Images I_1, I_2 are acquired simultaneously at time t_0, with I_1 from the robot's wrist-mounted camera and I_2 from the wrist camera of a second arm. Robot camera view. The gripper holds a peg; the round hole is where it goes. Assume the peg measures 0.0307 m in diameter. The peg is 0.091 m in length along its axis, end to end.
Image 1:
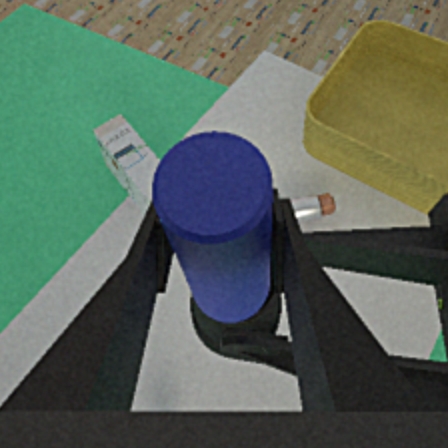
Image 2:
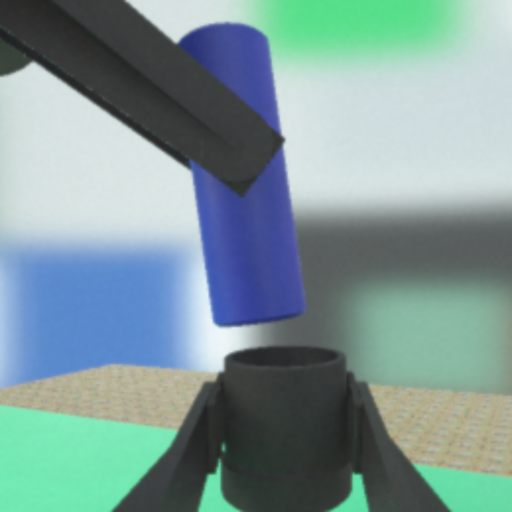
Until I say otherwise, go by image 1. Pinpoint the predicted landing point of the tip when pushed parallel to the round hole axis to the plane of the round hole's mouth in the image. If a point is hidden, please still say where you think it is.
(230, 292)
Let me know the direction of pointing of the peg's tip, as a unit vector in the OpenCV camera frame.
[0.05, 0.57, 0.82]
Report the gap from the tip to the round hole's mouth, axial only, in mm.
11.2
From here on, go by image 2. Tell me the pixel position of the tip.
(260, 320)
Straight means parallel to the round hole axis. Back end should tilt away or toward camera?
toward
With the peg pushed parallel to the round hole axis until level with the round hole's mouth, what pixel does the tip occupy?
(261, 354)
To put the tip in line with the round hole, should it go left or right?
right
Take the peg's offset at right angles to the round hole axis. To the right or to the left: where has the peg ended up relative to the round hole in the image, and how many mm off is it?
To the left, 7.8 mm
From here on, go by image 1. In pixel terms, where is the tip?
(230, 281)
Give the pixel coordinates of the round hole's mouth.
(236, 273)
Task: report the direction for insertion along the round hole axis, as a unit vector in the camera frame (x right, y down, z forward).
[0.00, 0.67, 0.75]
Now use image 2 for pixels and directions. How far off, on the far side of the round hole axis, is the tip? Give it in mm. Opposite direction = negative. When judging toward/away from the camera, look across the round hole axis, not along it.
2.2
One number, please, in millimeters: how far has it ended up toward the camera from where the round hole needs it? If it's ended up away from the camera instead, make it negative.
-2.2 mm
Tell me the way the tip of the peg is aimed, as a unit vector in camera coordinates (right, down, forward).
[0.14, 0.99, 0.00]
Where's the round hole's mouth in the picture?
(285, 355)
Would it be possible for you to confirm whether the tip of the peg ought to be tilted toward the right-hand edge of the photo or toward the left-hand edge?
It ought to be tilted toward the left-hand edge.
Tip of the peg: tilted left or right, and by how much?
Right by 7°
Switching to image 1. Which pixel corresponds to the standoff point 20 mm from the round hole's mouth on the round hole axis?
(236, 252)
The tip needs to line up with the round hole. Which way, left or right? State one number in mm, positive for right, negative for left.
2.5
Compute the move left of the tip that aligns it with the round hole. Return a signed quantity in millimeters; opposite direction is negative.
-2.5
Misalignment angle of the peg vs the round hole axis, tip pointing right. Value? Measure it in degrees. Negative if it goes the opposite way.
3
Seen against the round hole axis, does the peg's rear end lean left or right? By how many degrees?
3 degrees left
